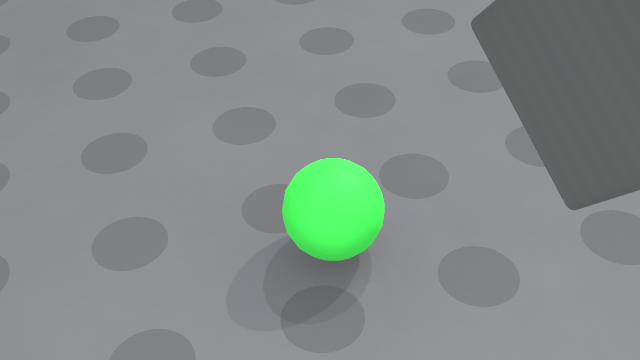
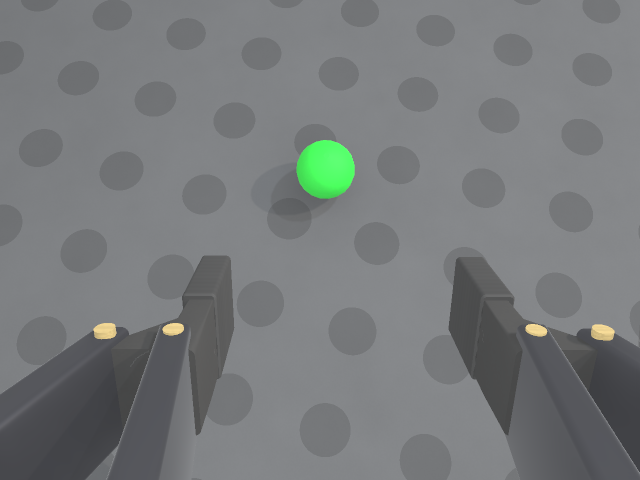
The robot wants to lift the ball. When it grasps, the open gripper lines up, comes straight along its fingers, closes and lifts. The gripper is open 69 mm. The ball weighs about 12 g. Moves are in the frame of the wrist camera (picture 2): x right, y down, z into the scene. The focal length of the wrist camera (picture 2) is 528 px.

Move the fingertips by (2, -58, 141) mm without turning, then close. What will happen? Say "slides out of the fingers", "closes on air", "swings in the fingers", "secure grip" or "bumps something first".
secure grip

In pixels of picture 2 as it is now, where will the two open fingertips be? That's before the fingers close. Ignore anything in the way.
(276, 169) and (395, 169)

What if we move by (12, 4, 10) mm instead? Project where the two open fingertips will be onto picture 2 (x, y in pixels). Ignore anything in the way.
(274, 303) and (481, 304)

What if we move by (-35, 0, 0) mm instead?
(120, 293) and (340, 294)
